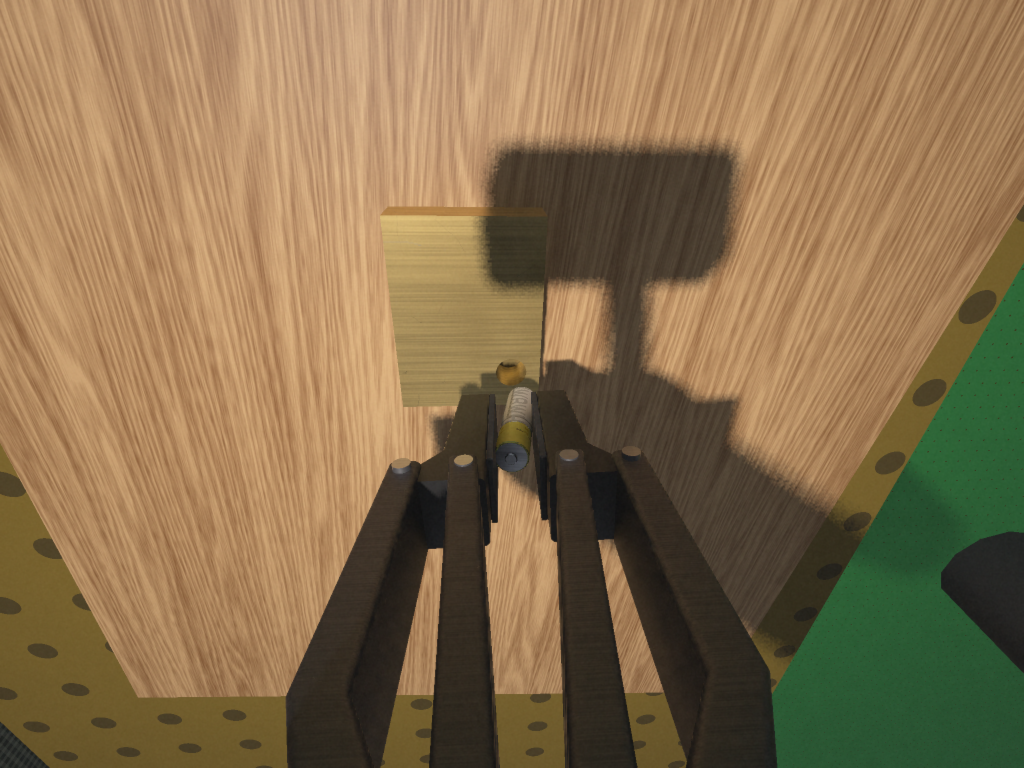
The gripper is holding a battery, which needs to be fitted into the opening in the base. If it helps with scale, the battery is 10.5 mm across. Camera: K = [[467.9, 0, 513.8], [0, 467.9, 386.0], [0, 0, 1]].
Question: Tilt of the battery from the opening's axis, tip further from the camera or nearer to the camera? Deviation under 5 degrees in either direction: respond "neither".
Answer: Further
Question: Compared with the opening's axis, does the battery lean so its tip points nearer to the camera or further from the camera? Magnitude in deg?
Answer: 10.7 degrees further
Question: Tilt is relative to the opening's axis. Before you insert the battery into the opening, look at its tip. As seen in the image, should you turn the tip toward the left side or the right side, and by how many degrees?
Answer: The left side, 7.4 degrees
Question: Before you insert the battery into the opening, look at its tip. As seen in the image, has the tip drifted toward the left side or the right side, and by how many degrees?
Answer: The right side, 7.4 degrees
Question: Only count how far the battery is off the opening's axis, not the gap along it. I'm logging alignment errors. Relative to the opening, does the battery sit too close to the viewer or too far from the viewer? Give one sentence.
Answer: It sits too far from the viewer.
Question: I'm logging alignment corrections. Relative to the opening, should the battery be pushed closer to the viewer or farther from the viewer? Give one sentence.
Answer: It should be pushed closer to the viewer.
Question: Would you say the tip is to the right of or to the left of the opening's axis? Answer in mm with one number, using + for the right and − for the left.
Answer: 2.7
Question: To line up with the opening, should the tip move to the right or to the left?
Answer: Left
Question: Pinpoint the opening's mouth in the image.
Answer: (511, 372)
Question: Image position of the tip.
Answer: (521, 399)
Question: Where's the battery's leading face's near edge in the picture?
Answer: (520, 386)
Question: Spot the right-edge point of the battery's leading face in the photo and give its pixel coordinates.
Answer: (535, 398)
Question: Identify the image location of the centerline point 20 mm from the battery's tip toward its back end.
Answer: (517, 422)
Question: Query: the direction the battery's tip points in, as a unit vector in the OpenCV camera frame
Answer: [0.08, -0.36, 0.93]
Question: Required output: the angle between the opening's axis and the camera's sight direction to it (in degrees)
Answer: 29.1
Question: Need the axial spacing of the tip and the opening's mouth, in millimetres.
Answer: 14.2
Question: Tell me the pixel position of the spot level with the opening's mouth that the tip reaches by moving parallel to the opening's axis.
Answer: (519, 380)
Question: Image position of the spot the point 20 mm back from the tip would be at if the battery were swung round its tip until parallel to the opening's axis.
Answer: (526, 430)
